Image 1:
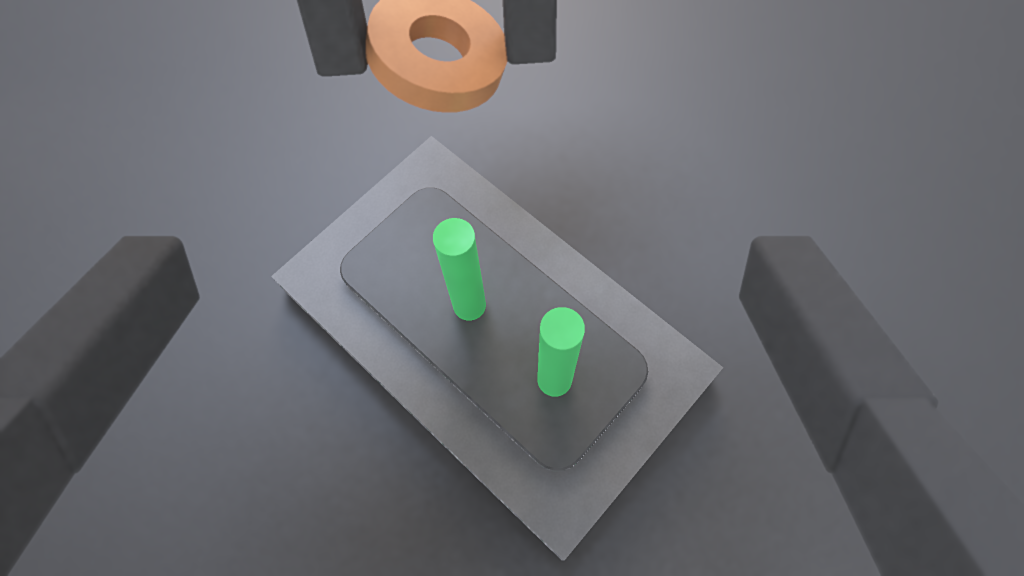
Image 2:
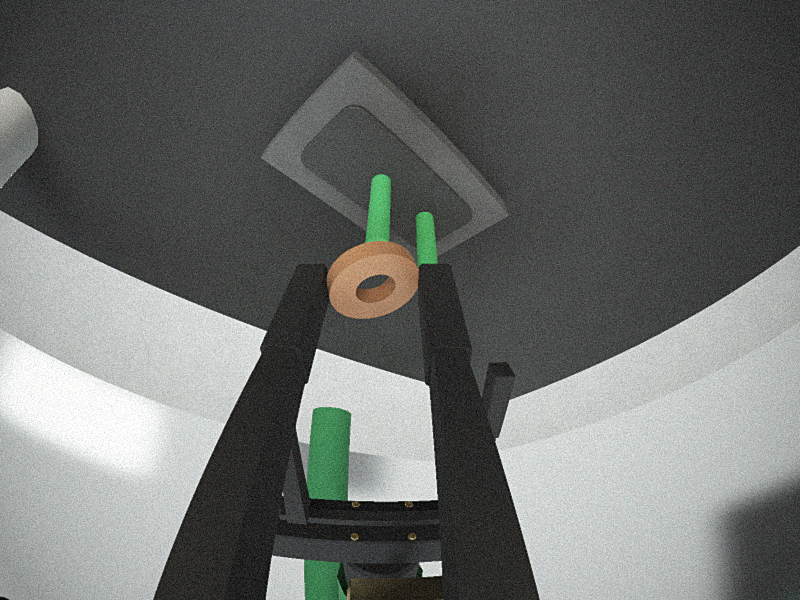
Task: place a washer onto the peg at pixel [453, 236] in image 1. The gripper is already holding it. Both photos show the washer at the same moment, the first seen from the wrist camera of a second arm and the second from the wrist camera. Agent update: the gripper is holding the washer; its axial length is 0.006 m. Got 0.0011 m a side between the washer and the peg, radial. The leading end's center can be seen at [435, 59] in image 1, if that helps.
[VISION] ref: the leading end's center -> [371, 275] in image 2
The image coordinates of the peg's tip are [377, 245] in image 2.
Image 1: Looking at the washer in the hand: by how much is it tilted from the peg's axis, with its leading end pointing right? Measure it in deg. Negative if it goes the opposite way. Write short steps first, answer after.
Leading end at [435, 59]
10 mm back along its center line: [444, 21]
If it were straight, that would be at [428, 22]
The difference has a component of 16.1 px right
At about 5.27 px/mm, that's 16.1 / 5.27 = 3.1 mm
Its rear end leans asin(3.1 / 10) = 18° that way, so its leading end points left
So: -18
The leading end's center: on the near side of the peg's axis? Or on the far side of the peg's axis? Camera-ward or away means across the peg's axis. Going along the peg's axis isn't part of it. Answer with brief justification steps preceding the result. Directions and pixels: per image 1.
Image 1: leading end at [435, 59], peg at [453, 236]
Image 2: leading end at [371, 275], peg at [377, 245]
Let g be the gap along the axis, d the offset away from image 1's camera, and s the offset to the right in image 1
s ≈ 3.8 mm
In image 1 it looks 35.7 mm out along the axis: 0.46 g + 0.89 d - 0.02 s = 35.7
In image 2 it looks 9.2 mm out along the axis: 0.72 g - 0.67 d - 0.16 s = 9.2
Solving: g = 34.5 mm, d = 22.4 mm
So: far side
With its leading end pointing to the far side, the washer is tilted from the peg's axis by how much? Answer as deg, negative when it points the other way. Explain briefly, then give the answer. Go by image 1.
Leading end at [435, 59]
10 mm back along its center line: [444, 21]
If it were straight, that would be at [428, 22]
The difference has a component of 0.8 px to the far side
At about 4.04 px/mm, that's 0.8 / 4.04 = 0.2 mm
Its rear end leans asin(0.2 / 10) = 1° that way, so its leading end points to the near side
So: -1
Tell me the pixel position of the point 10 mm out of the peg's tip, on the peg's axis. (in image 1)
[449, 216]
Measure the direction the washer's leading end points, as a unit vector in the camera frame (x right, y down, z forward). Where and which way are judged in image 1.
[-0.27, 0.44, 0.85]
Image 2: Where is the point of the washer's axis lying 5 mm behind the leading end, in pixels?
[375, 287]
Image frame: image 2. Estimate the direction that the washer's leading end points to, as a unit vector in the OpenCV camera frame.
[-0.29, -0.73, 0.62]
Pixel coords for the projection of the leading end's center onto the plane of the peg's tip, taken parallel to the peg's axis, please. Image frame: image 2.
[376, 204]
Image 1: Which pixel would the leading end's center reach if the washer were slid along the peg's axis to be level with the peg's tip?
[453, 156]
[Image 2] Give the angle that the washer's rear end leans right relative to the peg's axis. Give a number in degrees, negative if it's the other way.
17
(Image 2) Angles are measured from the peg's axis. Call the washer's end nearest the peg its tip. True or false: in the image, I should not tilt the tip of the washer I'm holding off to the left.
True
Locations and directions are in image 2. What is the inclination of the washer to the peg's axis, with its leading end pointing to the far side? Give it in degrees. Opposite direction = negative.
5
